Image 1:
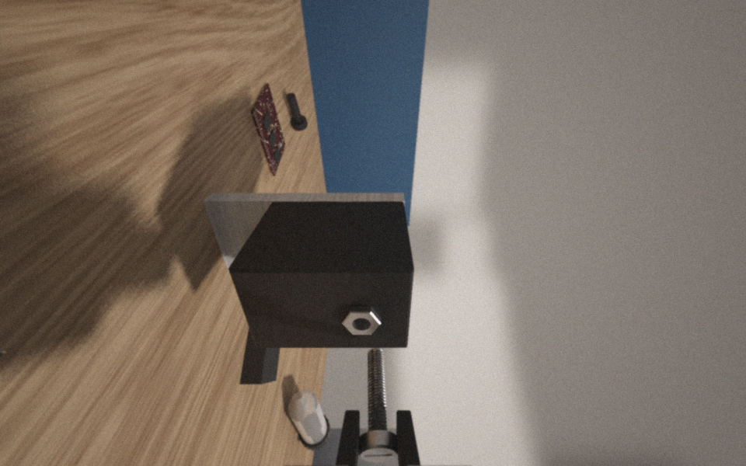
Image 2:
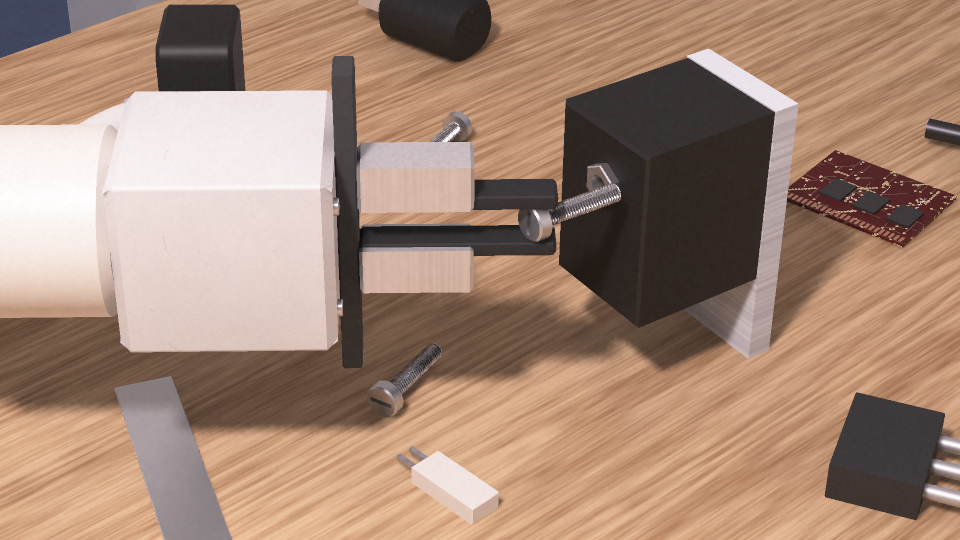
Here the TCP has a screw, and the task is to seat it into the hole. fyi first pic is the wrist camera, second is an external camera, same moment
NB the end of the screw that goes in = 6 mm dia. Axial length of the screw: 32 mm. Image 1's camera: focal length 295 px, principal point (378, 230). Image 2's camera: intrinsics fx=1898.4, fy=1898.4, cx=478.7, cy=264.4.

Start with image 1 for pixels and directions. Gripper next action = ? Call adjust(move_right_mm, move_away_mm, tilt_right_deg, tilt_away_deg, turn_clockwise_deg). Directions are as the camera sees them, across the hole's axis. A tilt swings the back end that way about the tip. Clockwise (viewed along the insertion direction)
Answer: adjust(-5.4, -11.6, -2, -2, 0)
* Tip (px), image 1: (375, 352)
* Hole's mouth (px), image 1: (361, 324)
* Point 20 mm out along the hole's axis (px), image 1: (358, 377)
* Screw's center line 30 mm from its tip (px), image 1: (378, 446)
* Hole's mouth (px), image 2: (598, 185)
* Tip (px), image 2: (615, 192)
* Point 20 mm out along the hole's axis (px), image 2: (544, 205)
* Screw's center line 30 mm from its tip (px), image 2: (534, 221)
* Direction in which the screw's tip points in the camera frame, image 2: [0.81, -0.30, 0.51]
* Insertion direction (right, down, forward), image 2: [0.83, -0.31, 0.47]
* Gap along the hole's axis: 3.1 mm
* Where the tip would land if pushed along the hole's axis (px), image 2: (623, 189)
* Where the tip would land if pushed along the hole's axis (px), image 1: (375, 345)
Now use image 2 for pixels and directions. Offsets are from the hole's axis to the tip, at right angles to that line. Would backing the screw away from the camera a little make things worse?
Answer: No
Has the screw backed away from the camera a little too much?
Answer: No
